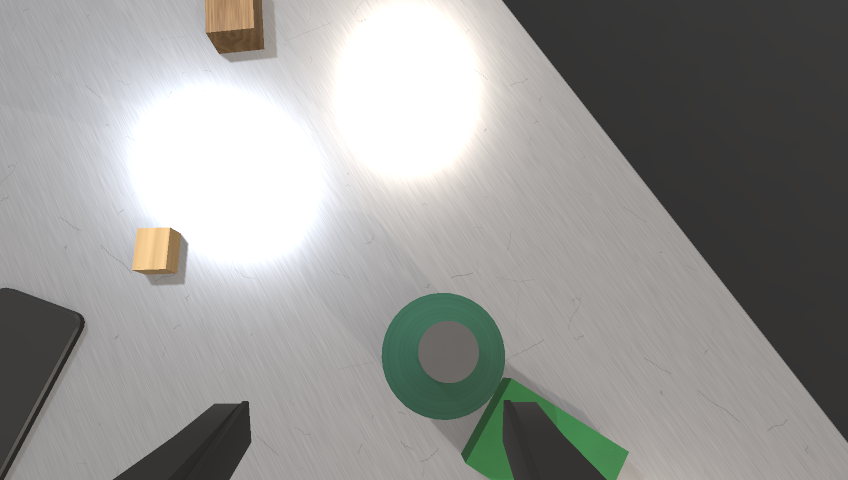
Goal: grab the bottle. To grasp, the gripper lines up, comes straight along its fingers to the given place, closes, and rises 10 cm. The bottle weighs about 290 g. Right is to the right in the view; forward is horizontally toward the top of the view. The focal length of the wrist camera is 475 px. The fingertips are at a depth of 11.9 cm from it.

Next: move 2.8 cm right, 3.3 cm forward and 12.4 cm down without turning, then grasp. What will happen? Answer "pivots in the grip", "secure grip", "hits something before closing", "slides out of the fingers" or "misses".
secure grip
